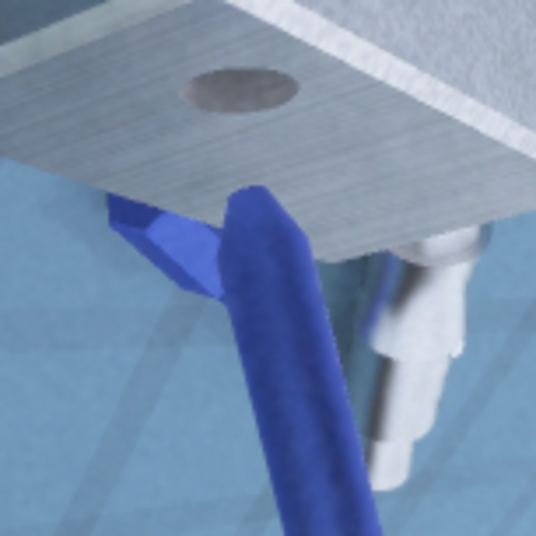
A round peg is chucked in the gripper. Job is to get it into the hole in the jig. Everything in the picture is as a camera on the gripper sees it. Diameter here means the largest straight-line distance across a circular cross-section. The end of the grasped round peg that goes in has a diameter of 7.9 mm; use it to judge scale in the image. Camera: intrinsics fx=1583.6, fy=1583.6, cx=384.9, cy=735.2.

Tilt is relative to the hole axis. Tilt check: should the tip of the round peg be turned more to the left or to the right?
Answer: right
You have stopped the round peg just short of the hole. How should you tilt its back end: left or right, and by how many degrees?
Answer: Left, 10°
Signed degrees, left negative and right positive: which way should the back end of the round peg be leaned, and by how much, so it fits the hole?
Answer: -10°
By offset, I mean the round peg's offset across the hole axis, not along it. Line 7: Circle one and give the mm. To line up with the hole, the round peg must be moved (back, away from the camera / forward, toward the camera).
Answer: Back, away from the camera, 1.7 mm
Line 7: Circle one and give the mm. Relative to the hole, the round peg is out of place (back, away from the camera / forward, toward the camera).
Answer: Forward, toward the camera, 1.7 mm
